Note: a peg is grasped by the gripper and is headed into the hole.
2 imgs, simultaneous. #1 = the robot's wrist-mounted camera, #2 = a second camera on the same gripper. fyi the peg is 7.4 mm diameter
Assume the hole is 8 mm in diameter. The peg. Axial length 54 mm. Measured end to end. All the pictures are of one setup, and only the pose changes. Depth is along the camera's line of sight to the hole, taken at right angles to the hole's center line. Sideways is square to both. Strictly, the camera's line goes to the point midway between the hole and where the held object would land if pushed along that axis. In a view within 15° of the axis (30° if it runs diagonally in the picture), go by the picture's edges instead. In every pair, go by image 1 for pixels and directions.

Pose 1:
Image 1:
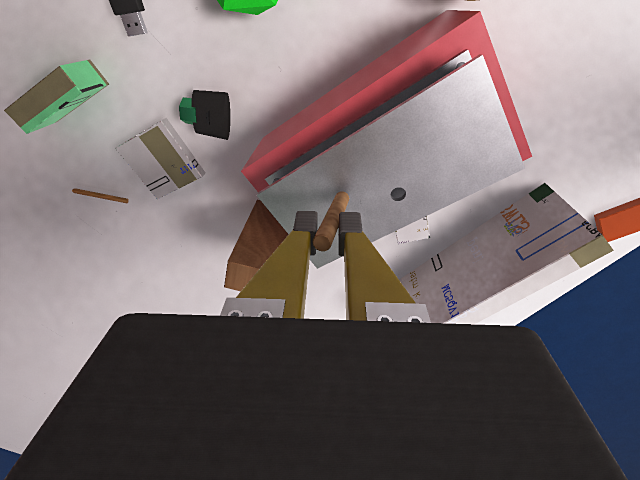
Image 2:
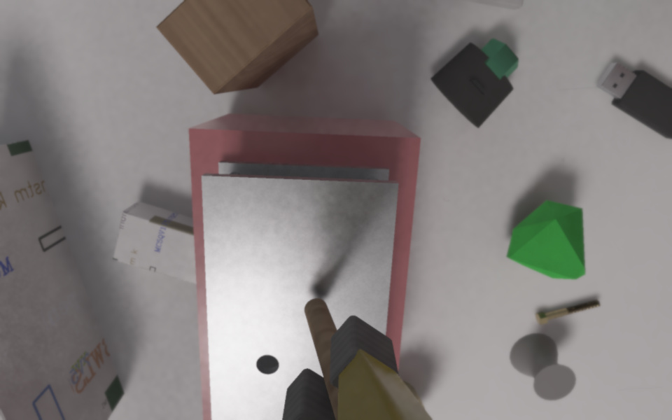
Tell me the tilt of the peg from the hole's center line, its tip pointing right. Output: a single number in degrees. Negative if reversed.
+6
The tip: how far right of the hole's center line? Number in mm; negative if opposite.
-29
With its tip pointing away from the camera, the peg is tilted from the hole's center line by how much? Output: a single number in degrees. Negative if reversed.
+9

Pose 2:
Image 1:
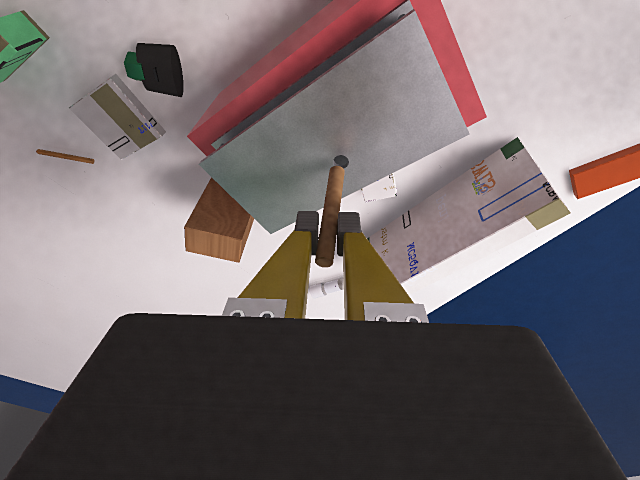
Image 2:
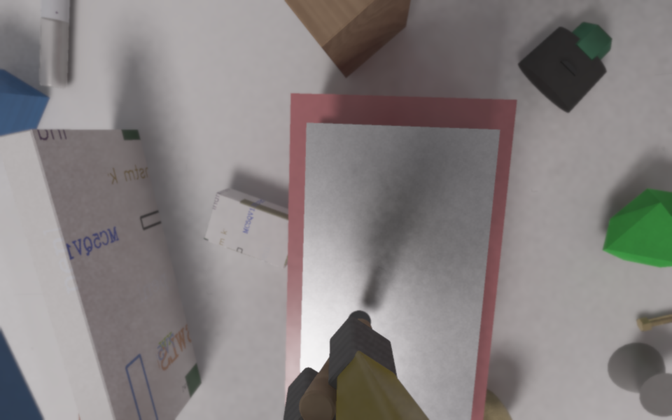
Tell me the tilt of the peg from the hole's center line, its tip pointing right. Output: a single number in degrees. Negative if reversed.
+2
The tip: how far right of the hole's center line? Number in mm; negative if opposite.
-2
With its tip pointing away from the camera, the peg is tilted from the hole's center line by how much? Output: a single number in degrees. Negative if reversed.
-10

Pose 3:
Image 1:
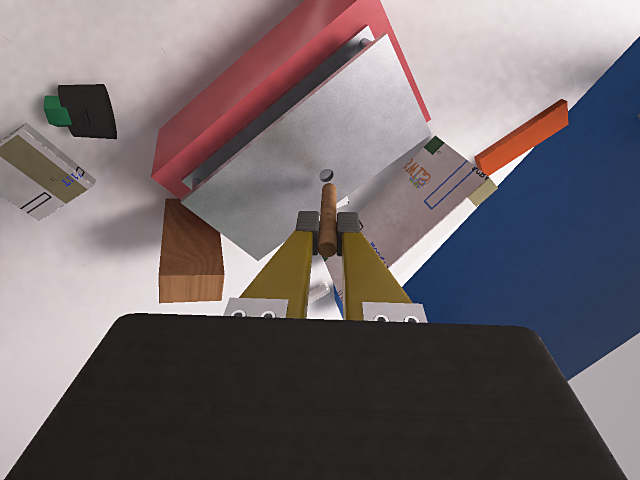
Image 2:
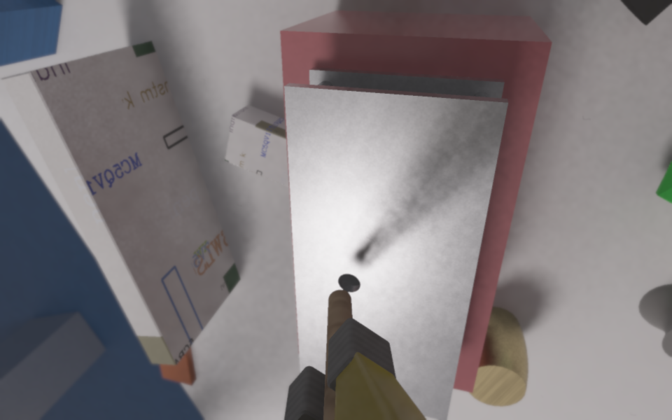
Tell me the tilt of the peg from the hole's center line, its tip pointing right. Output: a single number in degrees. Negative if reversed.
+13
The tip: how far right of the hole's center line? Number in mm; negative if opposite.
-2
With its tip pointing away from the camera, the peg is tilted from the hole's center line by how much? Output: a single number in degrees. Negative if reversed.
+14

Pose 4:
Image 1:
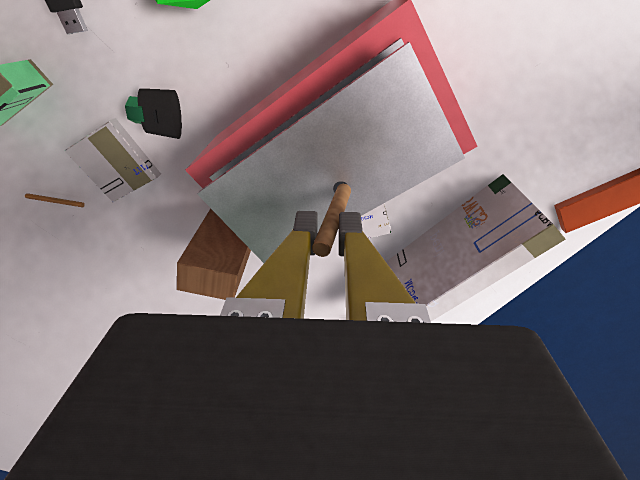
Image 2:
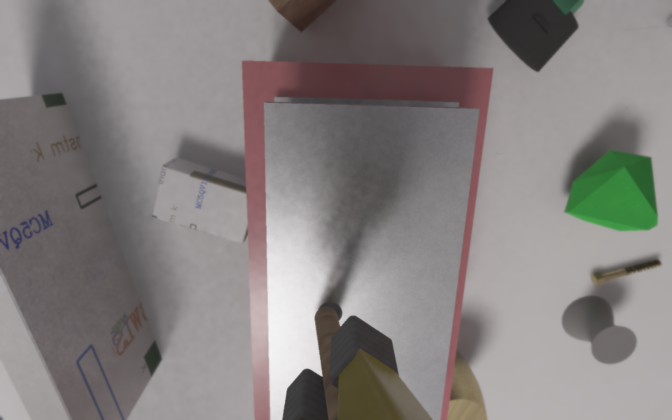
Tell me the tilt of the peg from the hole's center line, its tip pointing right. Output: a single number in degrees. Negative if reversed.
+11
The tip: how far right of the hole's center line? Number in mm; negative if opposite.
+2
